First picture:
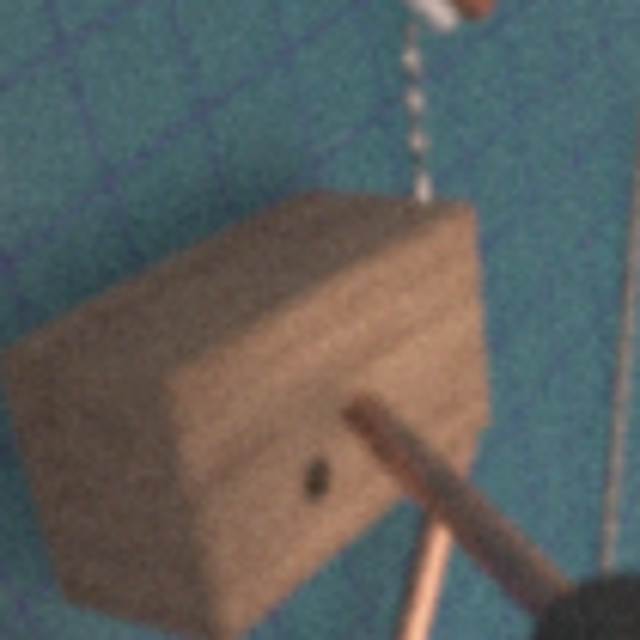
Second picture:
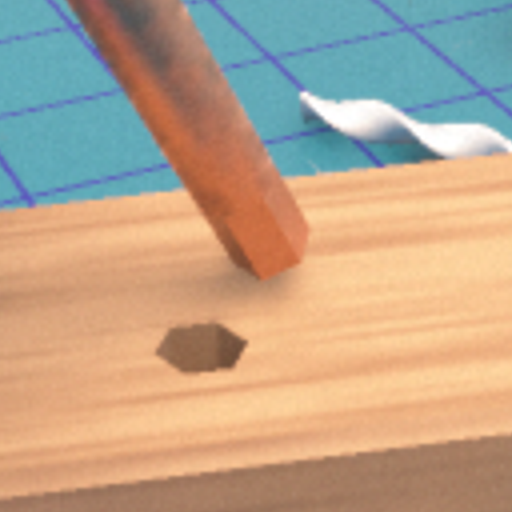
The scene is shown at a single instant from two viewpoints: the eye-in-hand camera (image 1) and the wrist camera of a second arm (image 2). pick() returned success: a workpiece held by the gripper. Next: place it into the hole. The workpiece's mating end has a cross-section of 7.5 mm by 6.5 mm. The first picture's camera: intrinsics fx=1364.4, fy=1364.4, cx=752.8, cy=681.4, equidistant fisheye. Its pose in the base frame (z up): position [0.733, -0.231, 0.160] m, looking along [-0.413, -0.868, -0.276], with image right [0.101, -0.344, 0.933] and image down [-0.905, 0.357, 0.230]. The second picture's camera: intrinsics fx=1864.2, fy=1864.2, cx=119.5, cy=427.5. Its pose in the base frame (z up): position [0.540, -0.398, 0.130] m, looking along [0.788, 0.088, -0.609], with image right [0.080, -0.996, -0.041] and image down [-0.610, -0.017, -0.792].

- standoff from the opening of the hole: 4 mm
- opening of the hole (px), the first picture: [317, 480]
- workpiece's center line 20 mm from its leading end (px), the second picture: [188, 107]
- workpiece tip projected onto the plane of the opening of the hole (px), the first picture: [341, 406]
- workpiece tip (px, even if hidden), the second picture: [274, 249]
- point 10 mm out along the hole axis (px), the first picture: [370, 491]
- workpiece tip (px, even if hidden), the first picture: [359, 409]
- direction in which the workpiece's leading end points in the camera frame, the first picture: [-0.67, -0.62, 0.41]
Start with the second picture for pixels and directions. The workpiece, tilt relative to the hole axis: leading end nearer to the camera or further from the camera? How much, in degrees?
19 degrees further
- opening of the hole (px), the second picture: [201, 347]
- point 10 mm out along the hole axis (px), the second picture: [199, 249]
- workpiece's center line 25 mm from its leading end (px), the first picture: [448, 498]
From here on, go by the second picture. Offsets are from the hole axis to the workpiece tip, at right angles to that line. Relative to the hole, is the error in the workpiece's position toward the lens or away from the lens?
Away from the lens
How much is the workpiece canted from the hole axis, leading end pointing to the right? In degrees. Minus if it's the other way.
+21
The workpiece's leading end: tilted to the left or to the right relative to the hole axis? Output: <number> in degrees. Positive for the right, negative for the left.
+21
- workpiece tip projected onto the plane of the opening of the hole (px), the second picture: [273, 282]
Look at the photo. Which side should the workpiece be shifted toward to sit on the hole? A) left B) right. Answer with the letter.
A
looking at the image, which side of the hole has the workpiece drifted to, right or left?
right
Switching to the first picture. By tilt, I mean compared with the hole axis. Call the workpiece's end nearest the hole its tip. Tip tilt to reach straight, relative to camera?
15° toward the camera.
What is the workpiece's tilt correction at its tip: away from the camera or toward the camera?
The tip needs 15° toward the camera.
